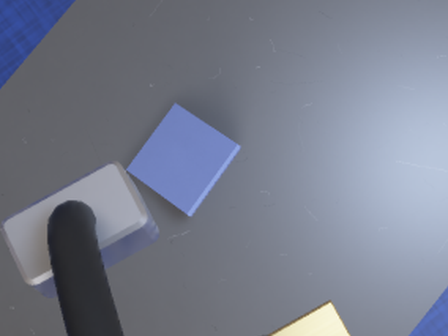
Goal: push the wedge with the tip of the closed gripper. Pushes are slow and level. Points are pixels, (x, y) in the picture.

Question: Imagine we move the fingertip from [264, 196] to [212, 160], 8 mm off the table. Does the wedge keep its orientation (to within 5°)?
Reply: No.
